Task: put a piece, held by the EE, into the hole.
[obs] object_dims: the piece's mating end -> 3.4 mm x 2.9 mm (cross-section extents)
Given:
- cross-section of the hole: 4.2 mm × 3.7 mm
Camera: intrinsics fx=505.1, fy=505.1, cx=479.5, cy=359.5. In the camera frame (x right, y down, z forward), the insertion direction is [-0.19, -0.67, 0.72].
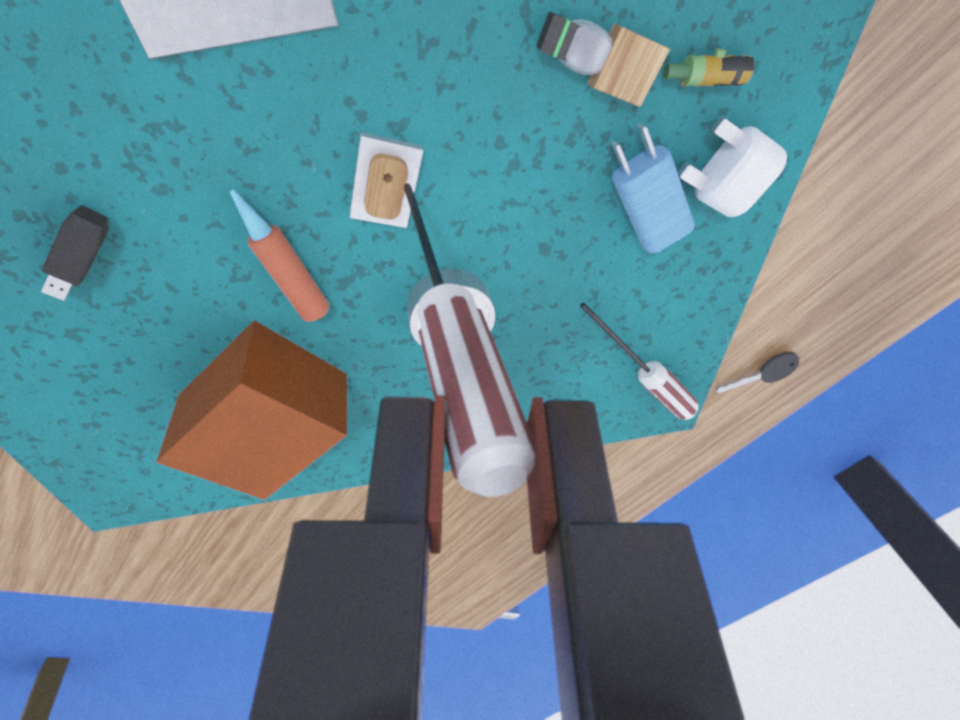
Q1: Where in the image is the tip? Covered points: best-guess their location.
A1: (407, 186)
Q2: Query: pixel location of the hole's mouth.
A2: (387, 178)
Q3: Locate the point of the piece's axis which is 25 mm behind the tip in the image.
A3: (416, 215)
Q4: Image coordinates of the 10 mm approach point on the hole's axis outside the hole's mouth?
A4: (389, 188)
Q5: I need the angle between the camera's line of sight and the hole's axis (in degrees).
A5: 23 deg
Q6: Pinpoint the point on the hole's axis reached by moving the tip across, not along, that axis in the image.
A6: (388, 185)
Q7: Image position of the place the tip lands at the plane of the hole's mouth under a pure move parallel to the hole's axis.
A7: (405, 179)
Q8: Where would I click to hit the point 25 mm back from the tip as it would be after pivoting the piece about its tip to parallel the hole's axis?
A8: (413, 214)
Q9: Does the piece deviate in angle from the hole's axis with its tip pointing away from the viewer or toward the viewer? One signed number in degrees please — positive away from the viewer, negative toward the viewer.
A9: -1
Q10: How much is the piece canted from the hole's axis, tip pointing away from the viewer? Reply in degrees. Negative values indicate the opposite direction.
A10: -1
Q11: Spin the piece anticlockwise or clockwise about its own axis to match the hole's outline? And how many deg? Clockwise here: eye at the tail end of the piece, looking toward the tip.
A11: Hard to tell from this view: probably between 2 deg clockwise and 27 deg anticlockwise. A closer look or another angle would help.
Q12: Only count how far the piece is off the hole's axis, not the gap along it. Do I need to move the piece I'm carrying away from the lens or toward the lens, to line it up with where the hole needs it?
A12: I need to move it toward the lens.
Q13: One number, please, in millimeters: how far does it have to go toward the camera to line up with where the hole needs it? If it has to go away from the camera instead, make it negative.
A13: +1.6 mm
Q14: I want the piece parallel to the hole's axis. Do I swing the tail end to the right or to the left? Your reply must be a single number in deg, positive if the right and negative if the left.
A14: -3
